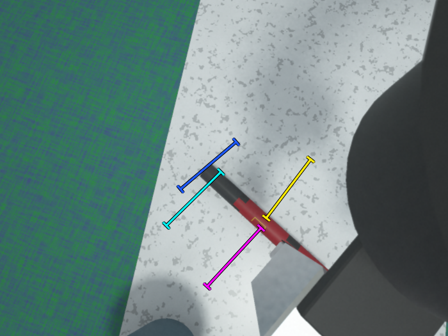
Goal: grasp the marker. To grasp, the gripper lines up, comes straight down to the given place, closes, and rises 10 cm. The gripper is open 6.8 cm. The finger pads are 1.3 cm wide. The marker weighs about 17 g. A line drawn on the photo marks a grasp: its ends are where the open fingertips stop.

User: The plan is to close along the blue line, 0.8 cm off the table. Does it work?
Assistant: Yes
